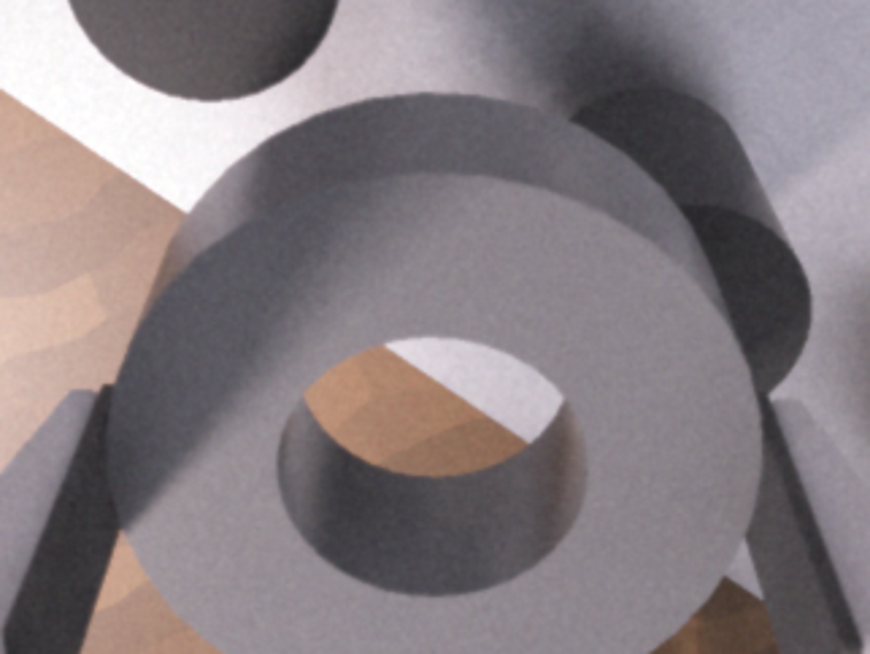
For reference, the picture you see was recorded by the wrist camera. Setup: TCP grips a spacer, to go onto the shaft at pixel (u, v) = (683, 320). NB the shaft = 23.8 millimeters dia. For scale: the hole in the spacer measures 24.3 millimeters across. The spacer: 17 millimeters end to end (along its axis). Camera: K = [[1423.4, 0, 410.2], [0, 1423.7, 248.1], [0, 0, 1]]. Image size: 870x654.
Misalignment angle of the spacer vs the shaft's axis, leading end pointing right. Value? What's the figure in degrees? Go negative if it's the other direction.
0

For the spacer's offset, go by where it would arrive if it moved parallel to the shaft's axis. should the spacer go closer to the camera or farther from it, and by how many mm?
farther from the camera, 4 mm

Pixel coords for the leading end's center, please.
(433, 362)

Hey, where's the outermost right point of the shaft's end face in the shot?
(812, 302)

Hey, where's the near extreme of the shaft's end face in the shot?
(671, 206)

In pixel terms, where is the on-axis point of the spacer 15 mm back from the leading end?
(432, 460)

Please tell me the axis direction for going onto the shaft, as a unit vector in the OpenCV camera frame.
[0.02, -0.44, 0.90]

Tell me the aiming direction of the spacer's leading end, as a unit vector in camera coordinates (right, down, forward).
[0.02, -0.44, 0.90]

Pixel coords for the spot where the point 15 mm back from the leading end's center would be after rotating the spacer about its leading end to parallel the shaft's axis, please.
(432, 460)

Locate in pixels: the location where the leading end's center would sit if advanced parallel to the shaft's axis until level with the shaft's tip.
(434, 316)
